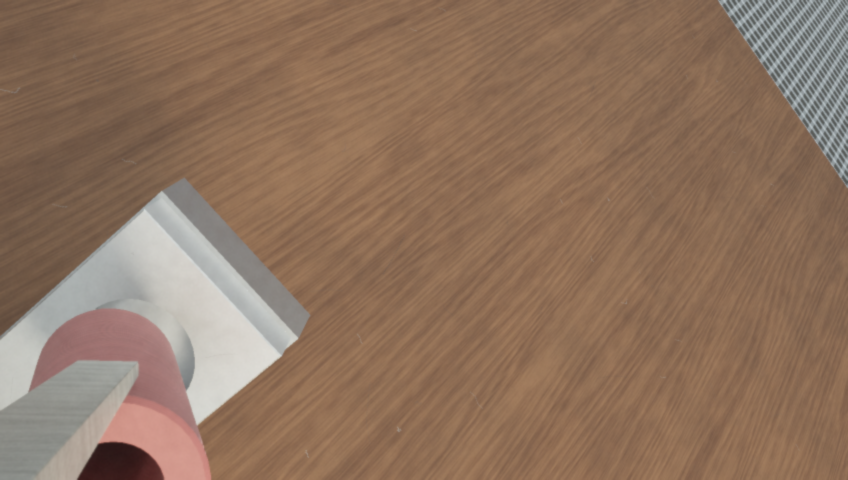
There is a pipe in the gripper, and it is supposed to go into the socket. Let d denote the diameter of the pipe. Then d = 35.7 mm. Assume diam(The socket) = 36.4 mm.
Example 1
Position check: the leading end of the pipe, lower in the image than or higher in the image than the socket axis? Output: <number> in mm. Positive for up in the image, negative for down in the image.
4

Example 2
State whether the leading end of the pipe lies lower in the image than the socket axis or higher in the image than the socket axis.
higher

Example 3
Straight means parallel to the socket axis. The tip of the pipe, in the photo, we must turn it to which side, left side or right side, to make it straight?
right

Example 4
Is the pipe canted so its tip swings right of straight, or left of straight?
Left

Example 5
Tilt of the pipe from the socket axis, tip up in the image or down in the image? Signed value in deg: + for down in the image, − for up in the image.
7

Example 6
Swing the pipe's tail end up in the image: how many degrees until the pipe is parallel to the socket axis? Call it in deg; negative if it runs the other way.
-7

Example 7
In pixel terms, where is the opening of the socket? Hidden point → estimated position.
[133, 357]

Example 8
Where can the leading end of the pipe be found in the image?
[107, 374]

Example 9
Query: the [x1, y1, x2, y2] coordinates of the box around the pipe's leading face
[36, 308, 175, 438]

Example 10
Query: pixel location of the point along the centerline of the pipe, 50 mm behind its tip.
[108, 430]

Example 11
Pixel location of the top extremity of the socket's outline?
[128, 298]

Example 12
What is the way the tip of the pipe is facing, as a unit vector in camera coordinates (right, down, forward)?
[-0.33, -0.11, 0.94]

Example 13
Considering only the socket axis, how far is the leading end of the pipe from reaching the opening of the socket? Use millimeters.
22 mm

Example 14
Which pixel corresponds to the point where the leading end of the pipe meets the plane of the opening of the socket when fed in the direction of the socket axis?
[136, 344]

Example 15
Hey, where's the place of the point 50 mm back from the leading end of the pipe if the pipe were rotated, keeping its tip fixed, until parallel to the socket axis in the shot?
[18, 464]
